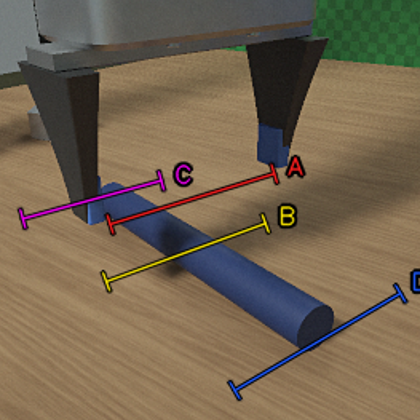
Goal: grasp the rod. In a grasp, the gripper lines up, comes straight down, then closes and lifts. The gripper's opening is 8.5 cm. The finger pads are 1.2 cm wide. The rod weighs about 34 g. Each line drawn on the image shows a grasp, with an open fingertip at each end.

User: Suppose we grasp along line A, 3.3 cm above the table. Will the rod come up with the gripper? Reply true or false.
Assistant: false
